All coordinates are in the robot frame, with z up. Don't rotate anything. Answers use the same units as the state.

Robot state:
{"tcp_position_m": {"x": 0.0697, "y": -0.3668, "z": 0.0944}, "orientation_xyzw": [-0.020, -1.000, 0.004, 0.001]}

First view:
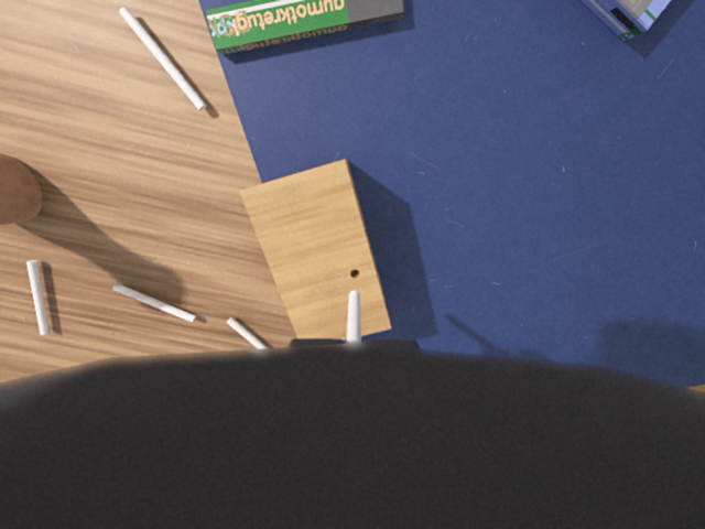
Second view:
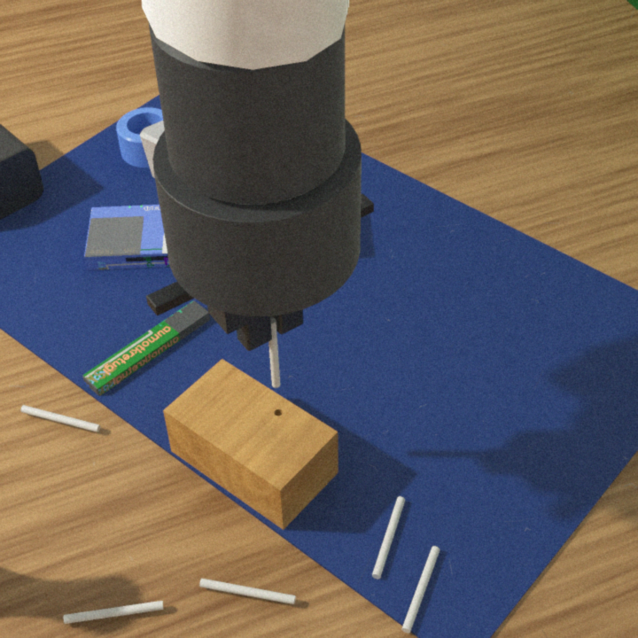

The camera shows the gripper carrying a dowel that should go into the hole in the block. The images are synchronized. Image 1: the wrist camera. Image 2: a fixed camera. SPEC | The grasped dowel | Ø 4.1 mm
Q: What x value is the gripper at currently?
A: 0.0697 m
